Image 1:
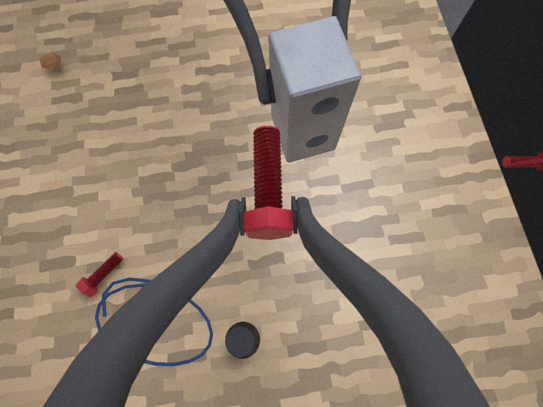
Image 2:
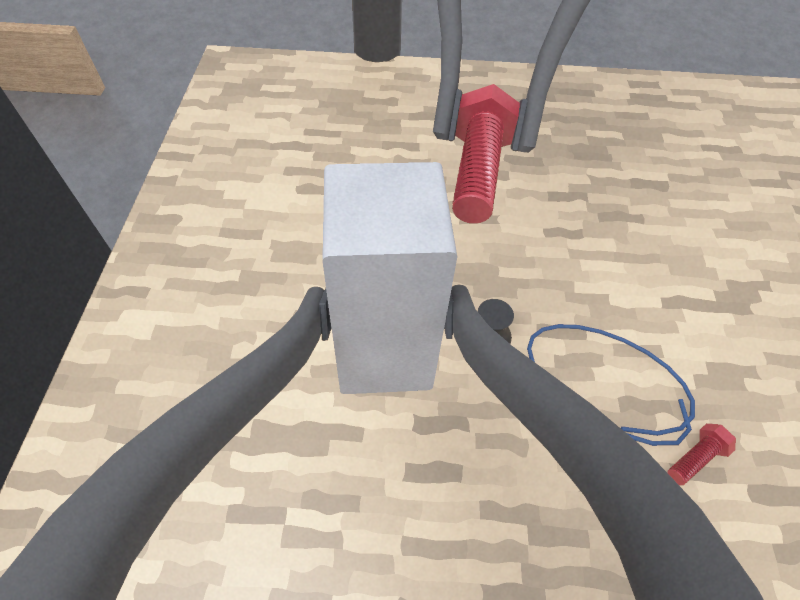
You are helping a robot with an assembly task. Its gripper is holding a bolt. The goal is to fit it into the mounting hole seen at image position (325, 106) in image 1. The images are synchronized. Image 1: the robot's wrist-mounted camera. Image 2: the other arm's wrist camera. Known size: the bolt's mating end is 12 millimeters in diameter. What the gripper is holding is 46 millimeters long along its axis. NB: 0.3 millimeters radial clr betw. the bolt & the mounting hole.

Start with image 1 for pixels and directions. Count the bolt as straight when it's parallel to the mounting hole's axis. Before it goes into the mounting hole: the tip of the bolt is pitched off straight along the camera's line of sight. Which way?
Away from the lens
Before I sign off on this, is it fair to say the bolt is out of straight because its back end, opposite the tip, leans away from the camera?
No
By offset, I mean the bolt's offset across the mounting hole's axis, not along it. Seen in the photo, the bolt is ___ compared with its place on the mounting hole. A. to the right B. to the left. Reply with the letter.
B
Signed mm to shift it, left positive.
-27 mm
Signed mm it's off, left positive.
27 mm
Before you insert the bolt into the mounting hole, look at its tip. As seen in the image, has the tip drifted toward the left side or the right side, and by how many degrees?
The right side, 14 degrees
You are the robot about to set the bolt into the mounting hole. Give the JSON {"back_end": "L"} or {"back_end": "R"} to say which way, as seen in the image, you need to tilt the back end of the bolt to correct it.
{"back_end": "R"}
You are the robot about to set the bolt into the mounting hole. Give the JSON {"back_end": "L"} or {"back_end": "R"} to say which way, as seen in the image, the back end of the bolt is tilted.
{"back_end": "L"}
